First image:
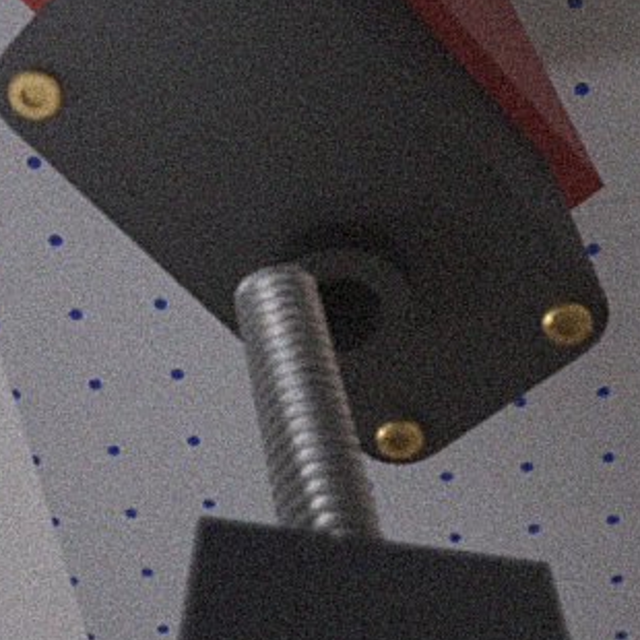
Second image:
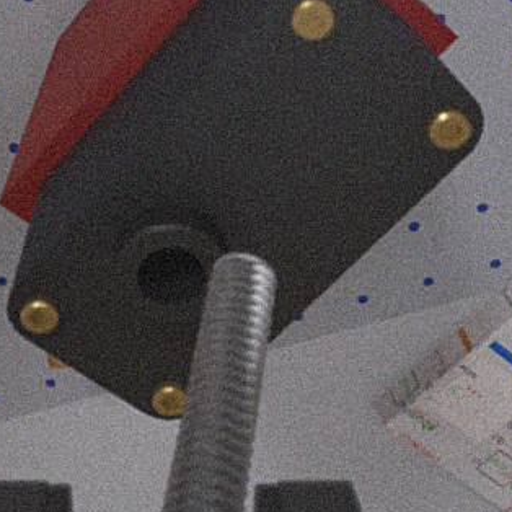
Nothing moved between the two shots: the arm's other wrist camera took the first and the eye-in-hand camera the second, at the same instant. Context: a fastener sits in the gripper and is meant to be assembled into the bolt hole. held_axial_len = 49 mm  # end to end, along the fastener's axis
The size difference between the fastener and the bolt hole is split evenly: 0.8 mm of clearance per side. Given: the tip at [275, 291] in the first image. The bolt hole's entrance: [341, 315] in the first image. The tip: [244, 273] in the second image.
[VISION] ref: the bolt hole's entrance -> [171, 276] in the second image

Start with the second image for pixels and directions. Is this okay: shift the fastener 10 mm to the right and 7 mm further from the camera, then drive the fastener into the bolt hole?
Not yet. That move goes the wrong way. Swing the fastener's rear end 14 degrees to the right and 15 degrees nearer to the camera, pivoting on its tip. Shift the fastener 10 mm to the left and 7 mm further from the camera. Then slide it straight in.
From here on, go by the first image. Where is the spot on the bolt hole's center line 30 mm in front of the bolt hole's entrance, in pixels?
[343, 548]
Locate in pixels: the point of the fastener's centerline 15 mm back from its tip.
[307, 432]
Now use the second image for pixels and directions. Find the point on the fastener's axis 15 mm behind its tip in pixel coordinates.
[224, 386]
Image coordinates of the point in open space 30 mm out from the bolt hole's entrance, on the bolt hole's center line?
[174, 462]
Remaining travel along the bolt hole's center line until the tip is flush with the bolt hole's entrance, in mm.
10 mm
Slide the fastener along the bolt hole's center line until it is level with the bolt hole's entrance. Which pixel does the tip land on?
[237, 226]
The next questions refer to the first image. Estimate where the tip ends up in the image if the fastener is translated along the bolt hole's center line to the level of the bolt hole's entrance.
[280, 234]
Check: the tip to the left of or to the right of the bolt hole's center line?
left
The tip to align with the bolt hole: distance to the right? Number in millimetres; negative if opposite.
7
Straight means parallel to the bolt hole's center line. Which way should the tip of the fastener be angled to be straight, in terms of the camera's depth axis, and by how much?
Away from the camera, 15°
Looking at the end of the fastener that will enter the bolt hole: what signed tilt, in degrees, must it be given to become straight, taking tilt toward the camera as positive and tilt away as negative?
-15°
